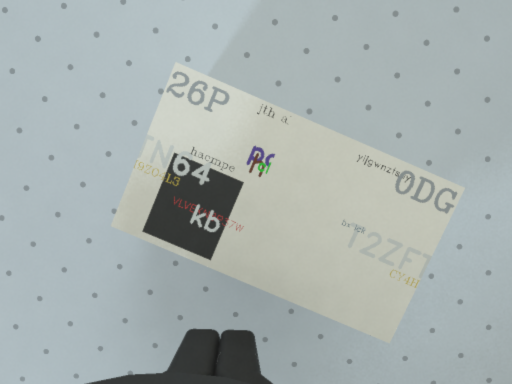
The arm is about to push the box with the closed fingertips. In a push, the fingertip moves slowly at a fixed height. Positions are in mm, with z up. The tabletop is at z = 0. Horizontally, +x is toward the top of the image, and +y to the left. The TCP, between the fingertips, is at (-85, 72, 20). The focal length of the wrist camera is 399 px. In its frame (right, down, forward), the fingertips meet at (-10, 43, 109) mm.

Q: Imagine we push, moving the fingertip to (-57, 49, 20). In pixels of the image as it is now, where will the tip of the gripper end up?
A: (306, 250)

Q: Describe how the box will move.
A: It slides, and turns counterclockwise by about 25° (seen from above).
